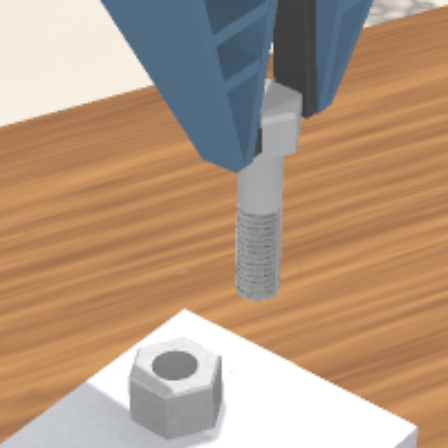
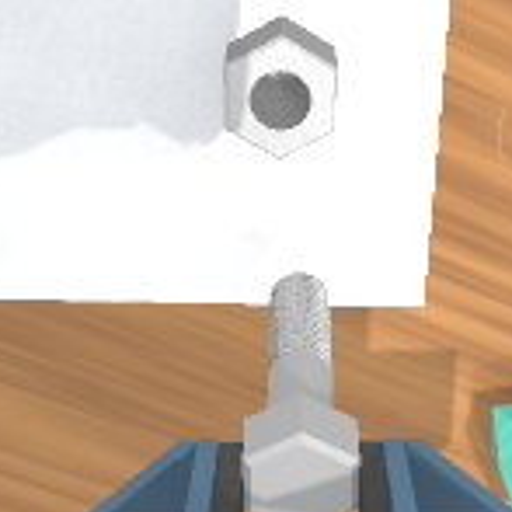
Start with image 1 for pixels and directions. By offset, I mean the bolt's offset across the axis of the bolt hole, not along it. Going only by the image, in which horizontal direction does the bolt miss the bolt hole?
Rightward
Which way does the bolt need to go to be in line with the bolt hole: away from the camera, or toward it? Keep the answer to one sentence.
It needs to go away from the camera.
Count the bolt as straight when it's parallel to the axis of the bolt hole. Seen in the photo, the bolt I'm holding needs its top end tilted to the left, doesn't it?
Yes
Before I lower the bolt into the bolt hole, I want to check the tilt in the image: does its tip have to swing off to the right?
Yes
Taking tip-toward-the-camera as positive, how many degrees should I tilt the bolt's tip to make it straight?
2 degrees
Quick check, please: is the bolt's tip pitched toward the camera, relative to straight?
No
